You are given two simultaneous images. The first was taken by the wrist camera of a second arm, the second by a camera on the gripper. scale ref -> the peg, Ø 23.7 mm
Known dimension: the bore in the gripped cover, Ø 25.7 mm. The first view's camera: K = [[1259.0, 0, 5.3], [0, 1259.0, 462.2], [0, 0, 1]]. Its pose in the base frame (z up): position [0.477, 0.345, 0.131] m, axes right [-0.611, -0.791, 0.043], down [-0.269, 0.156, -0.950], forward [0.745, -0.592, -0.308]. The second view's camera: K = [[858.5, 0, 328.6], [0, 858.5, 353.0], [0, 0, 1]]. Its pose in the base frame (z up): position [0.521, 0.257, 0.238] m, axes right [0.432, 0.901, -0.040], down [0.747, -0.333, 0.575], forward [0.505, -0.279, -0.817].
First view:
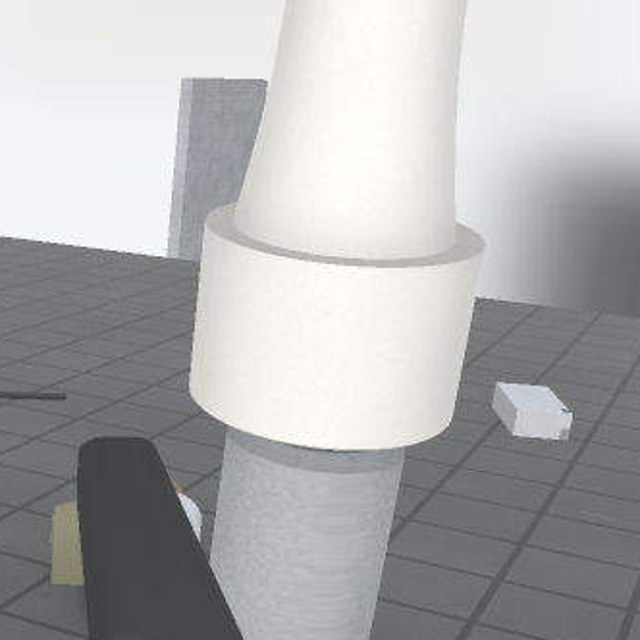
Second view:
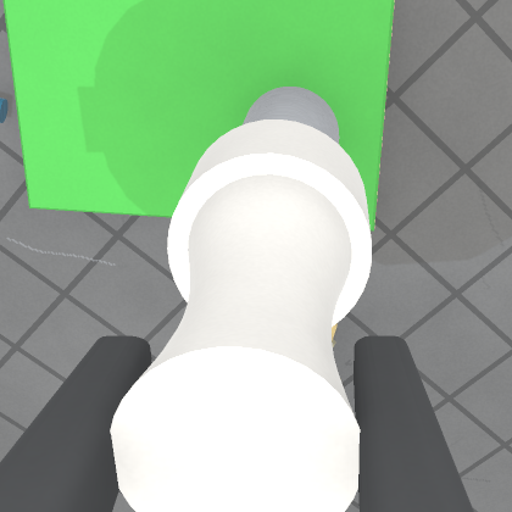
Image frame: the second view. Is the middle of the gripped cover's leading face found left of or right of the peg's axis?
Right
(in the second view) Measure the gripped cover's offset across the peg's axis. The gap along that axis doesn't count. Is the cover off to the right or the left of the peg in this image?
The right
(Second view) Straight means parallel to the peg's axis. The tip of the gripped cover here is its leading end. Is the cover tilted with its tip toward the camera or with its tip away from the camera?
It's tilted 2° with its tip away from the camera.
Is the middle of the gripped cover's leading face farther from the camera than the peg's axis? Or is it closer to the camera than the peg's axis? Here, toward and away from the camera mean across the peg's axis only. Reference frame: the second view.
Closer
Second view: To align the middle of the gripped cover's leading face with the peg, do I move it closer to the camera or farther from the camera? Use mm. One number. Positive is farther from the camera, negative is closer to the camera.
2.1
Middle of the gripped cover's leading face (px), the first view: (317, 398)
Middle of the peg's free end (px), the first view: (317, 425)
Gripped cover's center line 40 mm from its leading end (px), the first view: (362, 87)
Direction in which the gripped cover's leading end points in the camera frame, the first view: [-0.03, 0.91, 0.42]
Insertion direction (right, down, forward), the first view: [-0.06, 0.92, 0.39]
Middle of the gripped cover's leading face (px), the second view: (277, 209)
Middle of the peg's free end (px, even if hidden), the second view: (271, 209)
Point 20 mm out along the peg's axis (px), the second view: (261, 250)
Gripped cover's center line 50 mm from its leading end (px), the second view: (258, 327)
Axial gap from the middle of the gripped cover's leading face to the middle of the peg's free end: 4.6 mm
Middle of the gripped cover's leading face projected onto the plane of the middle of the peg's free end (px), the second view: (279, 200)
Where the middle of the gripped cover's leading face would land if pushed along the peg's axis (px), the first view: (312, 430)
